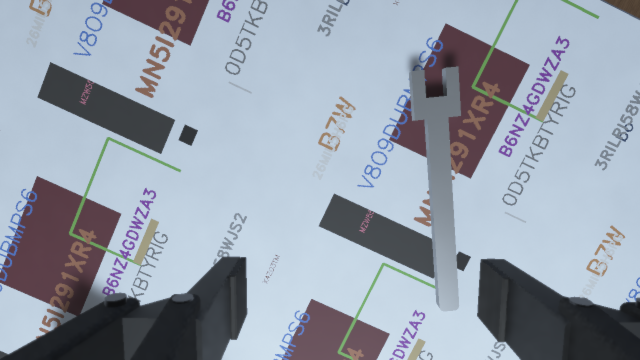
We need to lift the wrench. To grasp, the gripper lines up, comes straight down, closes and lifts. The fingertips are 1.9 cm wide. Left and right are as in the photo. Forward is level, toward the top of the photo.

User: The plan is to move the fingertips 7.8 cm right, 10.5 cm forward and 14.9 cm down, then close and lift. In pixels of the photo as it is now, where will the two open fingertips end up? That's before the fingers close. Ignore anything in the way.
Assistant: (404, 44) and (518, 45)

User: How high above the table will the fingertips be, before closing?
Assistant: 0.7 cm

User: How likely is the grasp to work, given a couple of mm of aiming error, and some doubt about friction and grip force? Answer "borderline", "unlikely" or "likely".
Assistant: unlikely
